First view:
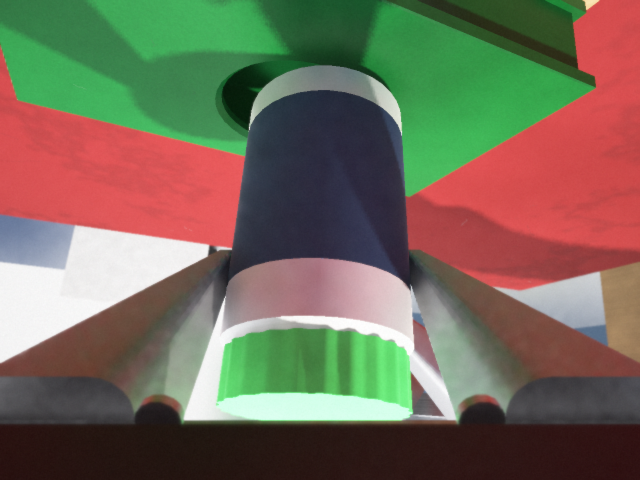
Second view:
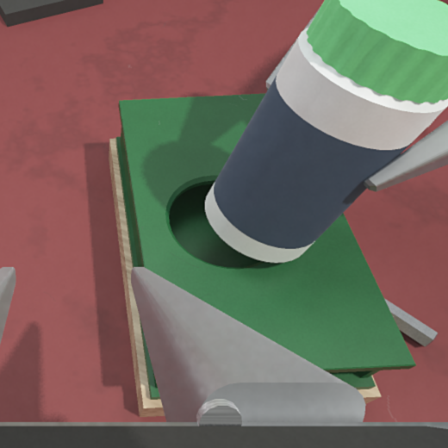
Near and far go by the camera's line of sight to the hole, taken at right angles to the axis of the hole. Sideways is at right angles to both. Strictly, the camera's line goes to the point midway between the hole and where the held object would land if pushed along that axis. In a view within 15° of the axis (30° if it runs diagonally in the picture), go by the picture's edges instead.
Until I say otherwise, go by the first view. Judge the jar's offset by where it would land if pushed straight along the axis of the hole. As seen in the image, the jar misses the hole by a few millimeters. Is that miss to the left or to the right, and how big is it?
To the right, 9.1 mm
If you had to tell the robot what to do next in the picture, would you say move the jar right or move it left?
I'd say move it left.
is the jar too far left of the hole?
no
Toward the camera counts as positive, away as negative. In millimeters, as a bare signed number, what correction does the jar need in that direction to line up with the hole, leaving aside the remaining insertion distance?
-6.7
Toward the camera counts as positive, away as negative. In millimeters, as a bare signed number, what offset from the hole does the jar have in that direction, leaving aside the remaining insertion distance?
6.7
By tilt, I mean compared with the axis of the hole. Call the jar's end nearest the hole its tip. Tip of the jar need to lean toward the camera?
Yes
